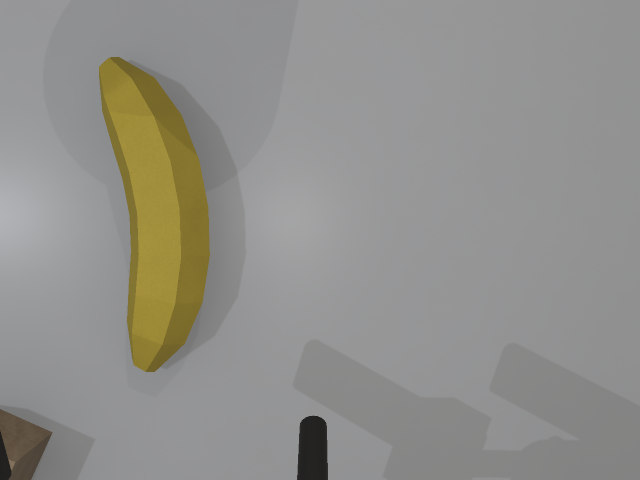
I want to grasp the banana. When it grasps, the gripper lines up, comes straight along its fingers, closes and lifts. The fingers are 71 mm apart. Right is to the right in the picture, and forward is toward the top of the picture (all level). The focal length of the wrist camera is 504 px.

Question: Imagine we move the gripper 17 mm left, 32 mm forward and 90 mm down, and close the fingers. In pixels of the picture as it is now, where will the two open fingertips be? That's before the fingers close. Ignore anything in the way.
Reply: (96, 274) and (266, 277)

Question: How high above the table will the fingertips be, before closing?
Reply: 6 mm

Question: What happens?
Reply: It's held firmly, and lifts cleanly.
